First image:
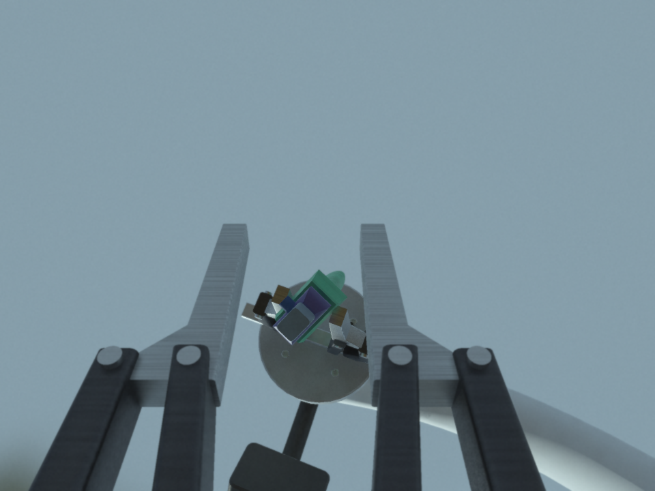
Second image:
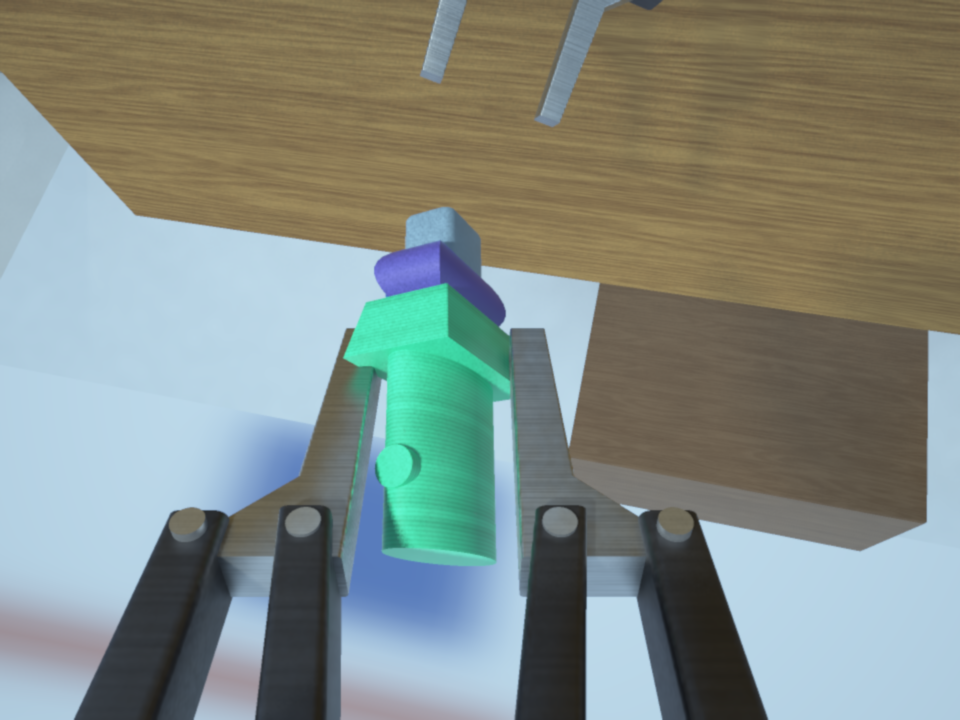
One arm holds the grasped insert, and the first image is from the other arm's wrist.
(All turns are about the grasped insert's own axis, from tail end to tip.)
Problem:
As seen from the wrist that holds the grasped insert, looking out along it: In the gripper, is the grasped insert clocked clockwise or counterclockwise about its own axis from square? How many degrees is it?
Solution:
26° counterclockwise

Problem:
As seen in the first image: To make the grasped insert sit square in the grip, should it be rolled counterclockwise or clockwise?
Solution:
Counterclockwise

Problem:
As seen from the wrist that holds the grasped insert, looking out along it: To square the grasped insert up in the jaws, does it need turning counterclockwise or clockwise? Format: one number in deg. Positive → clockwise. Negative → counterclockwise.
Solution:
+26

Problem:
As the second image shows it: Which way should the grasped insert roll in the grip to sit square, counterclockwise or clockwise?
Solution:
Clockwise
